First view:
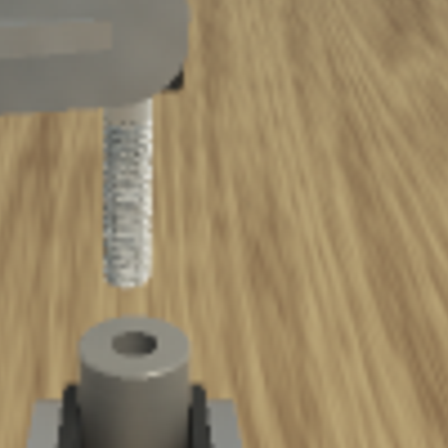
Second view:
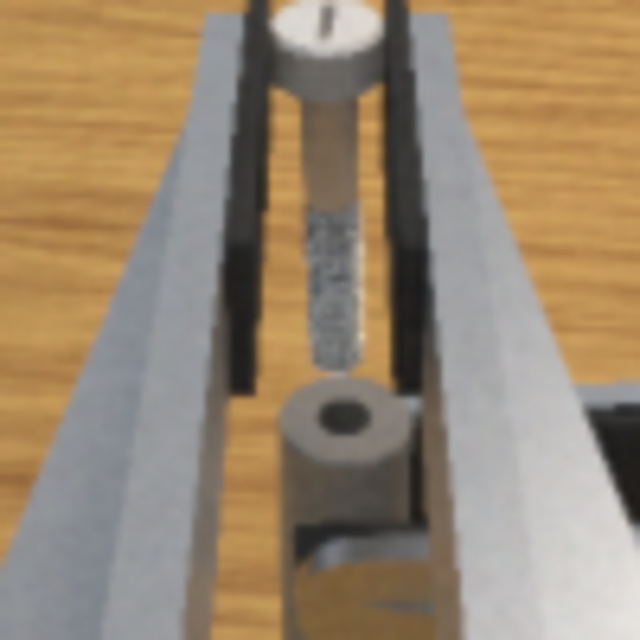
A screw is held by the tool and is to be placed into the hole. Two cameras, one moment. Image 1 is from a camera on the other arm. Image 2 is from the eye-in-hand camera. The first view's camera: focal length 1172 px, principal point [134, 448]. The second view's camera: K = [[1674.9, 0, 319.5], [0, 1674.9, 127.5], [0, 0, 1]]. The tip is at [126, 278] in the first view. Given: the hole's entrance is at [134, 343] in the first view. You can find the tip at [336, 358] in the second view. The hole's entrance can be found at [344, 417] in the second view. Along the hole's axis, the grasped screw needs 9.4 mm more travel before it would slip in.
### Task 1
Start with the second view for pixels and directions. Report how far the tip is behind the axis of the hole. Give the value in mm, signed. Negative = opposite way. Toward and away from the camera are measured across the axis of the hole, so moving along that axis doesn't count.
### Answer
-1

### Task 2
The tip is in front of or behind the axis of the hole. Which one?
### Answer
In front
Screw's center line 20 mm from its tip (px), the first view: [127, 126]
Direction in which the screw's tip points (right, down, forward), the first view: [-0.01, 0.82, 0.58]
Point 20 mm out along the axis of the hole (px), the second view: [346, 274]
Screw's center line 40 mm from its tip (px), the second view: [326, 33]
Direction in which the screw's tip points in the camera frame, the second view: [0.03, 0.85, 0.52]
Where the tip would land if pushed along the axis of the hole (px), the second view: [335, 422]
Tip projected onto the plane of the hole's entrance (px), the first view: [126, 340]
